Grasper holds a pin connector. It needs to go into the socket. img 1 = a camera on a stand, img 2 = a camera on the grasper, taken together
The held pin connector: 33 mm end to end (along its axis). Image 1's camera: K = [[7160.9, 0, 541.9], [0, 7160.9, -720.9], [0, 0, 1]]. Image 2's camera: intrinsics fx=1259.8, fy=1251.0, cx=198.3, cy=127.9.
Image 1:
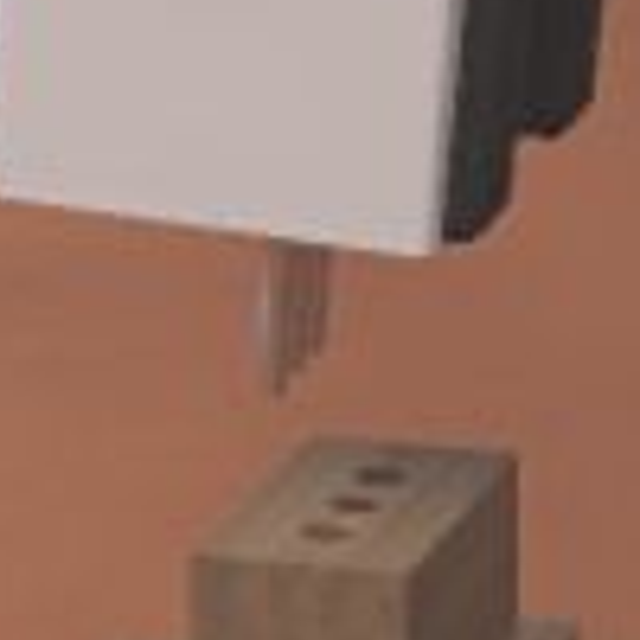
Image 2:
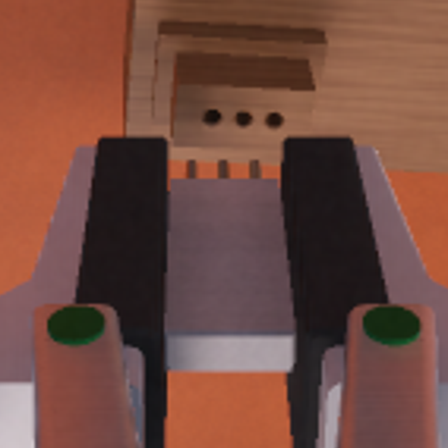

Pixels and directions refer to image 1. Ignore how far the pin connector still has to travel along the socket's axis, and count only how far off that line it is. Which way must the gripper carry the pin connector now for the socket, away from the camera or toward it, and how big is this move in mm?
Toward the camera, 3 mm.

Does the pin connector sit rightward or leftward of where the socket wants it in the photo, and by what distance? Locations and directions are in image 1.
Leftward, 3 mm

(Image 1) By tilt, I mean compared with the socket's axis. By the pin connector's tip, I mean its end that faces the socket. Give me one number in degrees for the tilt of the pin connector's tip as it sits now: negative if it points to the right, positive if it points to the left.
+6°

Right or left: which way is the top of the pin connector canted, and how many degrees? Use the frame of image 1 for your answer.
Right, 6 degrees

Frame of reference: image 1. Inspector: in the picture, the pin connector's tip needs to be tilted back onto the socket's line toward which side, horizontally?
Right
